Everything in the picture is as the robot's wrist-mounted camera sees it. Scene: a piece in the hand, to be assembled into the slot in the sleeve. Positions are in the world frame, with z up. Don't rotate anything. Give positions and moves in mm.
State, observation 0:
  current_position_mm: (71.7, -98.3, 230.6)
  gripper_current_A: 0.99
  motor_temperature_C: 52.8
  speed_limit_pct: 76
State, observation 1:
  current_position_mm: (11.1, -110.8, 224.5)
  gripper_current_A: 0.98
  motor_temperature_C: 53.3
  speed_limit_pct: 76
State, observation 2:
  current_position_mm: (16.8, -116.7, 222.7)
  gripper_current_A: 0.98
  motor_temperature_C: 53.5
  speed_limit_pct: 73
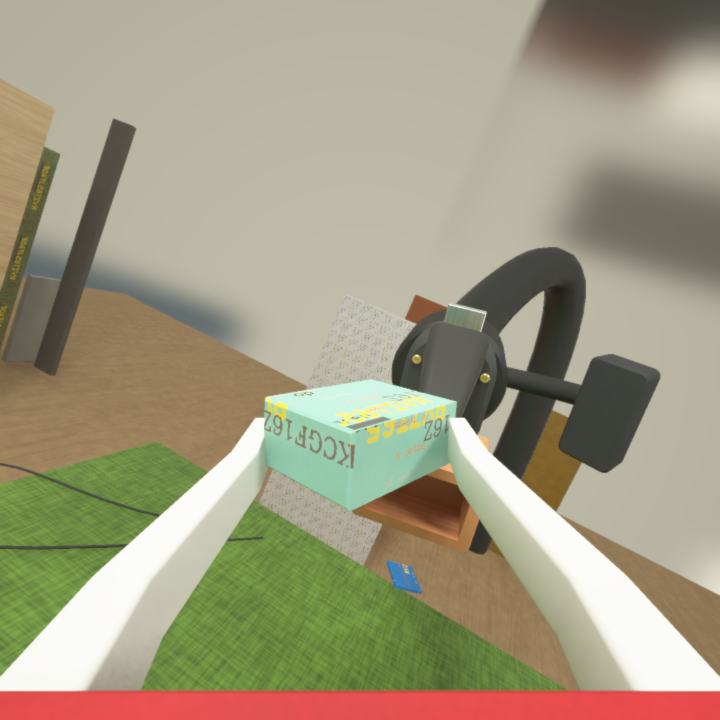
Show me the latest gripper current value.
0.98 A
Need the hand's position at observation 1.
(11.1, -110.8, 224.5)
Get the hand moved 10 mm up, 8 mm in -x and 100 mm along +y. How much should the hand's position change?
(-8.0, 100.0, 10.0)
